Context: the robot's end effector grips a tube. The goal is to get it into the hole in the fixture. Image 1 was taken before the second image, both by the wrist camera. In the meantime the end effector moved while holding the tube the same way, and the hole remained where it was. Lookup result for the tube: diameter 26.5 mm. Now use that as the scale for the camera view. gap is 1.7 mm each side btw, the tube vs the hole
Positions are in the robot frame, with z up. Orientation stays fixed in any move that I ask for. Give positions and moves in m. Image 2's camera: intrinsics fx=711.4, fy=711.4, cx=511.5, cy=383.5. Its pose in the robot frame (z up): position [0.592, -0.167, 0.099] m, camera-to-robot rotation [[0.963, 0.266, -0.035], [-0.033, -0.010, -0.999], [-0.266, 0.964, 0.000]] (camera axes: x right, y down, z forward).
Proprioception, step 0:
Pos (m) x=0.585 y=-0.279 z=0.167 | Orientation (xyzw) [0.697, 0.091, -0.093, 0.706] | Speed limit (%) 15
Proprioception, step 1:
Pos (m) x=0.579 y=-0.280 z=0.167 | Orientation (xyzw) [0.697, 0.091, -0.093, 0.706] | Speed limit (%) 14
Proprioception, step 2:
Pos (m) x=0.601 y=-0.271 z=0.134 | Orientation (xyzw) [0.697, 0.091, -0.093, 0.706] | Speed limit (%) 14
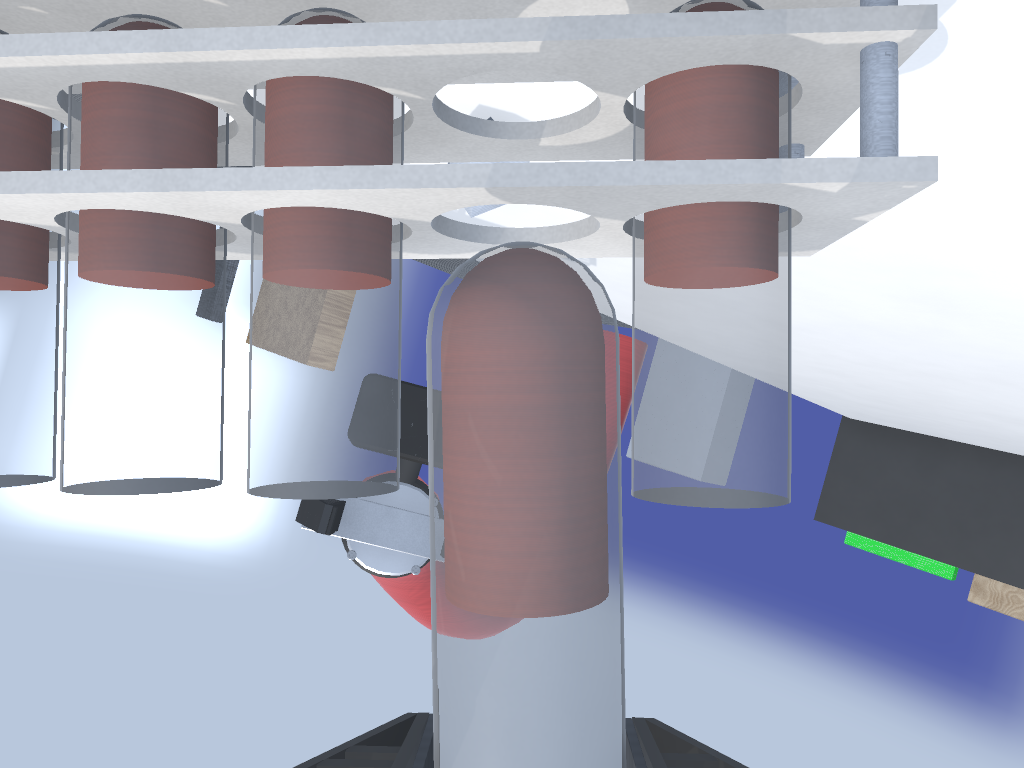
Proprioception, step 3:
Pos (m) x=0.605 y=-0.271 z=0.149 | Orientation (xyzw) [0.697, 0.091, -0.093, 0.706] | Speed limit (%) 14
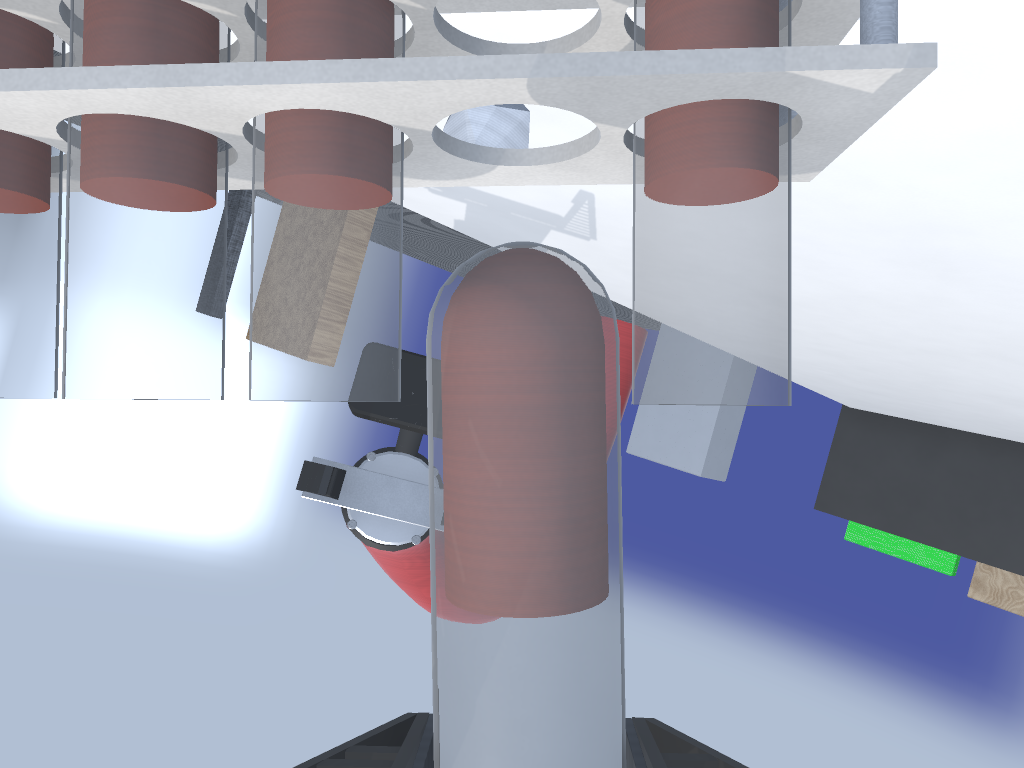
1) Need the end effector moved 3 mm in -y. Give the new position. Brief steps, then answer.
Now at x=0.605 y=-0.271 z=0.149
Move by x=0.000 y=-0.003 z=0.000
x: 0.605 + 0.000 = 0.605
y: -0.271 - 0.003 = -0.274
z: 0.149 + 0.000 = 0.149
Final answer: x=0.605 y=-0.274 z=0.149
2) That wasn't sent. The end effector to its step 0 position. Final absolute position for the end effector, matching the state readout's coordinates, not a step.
x=0.585 y=-0.279 z=0.167
